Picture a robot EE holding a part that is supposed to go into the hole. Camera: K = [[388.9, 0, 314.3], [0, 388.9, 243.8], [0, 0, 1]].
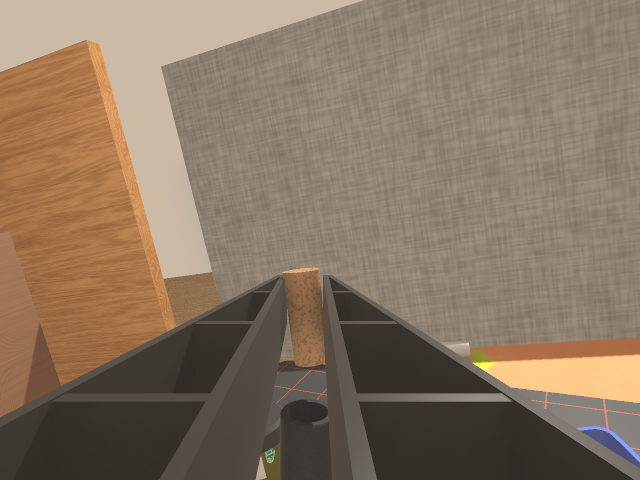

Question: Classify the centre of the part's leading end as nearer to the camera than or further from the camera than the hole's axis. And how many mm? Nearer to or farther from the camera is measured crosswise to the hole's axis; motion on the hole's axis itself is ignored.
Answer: Further, 11.0 mm

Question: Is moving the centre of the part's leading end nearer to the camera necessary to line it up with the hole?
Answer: Yes

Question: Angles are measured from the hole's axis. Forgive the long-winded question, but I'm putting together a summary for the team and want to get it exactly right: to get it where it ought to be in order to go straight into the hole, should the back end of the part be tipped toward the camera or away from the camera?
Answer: Toward

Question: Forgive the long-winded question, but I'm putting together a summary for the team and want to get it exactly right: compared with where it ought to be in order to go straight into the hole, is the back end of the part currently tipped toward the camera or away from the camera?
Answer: Away

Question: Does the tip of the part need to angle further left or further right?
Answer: Further left

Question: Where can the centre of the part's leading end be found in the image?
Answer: [310, 361]

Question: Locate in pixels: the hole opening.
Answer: [308, 411]

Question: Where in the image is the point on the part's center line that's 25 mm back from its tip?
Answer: [302, 282]

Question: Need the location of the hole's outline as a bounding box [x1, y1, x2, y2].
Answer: [287, 401, 328, 422]

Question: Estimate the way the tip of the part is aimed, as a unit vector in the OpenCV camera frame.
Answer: [0.11, 0.99, 0.04]

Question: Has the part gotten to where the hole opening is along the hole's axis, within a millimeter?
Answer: No

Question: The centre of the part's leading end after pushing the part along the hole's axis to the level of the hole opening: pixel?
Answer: [310, 394]

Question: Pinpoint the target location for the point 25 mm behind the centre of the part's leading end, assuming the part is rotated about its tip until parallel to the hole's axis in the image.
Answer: [312, 282]
